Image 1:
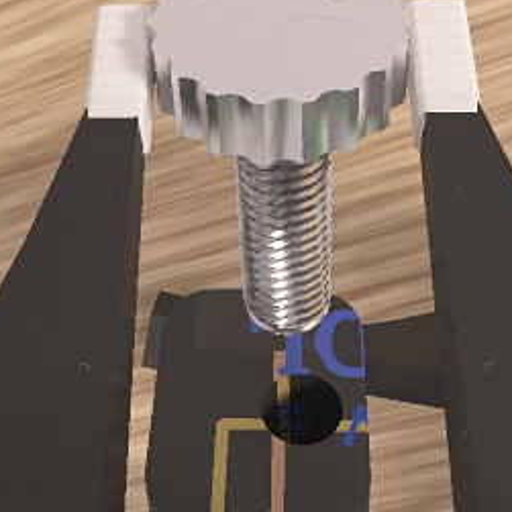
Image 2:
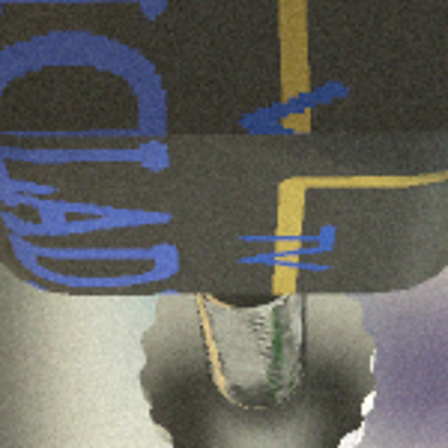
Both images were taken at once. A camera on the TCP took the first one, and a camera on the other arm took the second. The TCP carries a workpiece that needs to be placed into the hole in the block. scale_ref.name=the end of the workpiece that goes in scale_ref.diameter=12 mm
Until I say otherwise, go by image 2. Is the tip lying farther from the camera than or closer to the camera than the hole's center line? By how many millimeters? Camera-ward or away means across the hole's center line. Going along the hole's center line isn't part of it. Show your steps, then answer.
Image 2: tip at (246, 254), hole at (247, 182)
Image 1: tip at (287, 301), hole at (301, 408)
Let g be the gap along the axis, d the offset away from image 2's camera, and s the offset to the right in image 2
s ≈ 0.0 mm
In image 2 it looks 7.0 mm out along the axis: 0.36 g - 0.93 d = 7.0
In image 1 it looks 13.8 mm out along the axis: 0.57 g - 0.03 d - 0.82 s = 13.8
Solving: g = 24.3 mm, d = 1.9 mm
Final answer: 1.9 mm farther
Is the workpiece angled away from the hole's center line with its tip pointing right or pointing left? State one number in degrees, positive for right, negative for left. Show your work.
Tip at (246, 254)
30 mm back along its center line: (254, 336)
If it were straight, that would be at (244, 339)
The difference has a component of 9.8 px right
At about 8.71 px/mm, that's 9.8 / 8.71 = 1.1 mm
Its rear end leans asin(1.1 / 30) = 2° that way, so its tip points left
Final answer: -2
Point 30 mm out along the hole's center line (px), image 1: (300, 272)
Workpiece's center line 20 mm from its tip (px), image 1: (284, 201)
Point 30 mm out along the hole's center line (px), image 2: (245, 290)
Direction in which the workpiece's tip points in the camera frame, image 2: [-0.08, -0.48, -0.87]
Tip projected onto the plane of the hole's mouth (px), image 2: (248, 162)
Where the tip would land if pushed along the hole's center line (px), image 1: (289, 408)
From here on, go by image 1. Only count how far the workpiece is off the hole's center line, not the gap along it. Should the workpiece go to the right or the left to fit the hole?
It should go to the right.
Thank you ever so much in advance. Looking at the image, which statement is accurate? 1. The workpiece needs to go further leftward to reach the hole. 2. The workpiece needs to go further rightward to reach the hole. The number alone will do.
2
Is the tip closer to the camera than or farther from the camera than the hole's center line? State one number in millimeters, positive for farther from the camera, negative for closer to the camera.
-0.1
